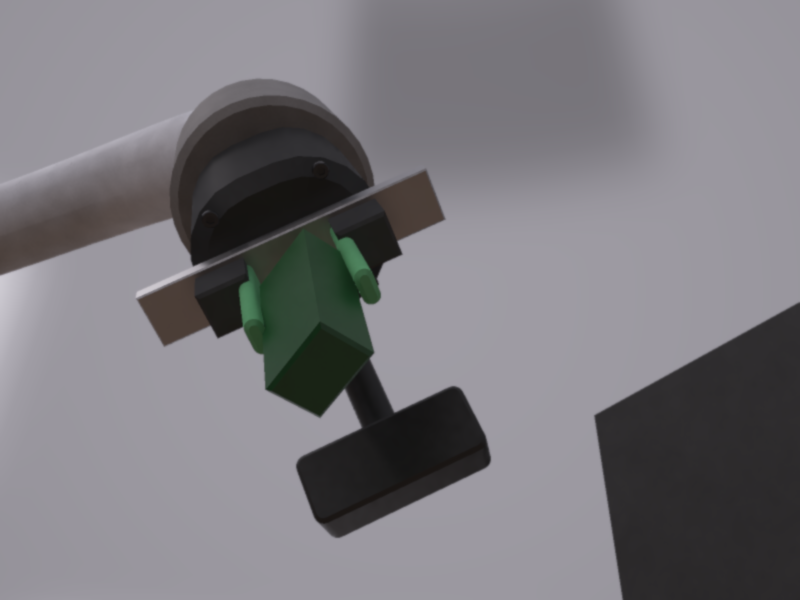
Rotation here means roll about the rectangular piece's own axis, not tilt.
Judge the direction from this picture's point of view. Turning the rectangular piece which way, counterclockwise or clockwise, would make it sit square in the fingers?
clockwise
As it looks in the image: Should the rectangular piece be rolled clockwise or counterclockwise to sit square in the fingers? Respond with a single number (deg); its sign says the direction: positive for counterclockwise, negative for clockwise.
-32
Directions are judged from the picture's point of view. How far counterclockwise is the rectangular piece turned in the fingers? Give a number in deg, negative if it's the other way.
32
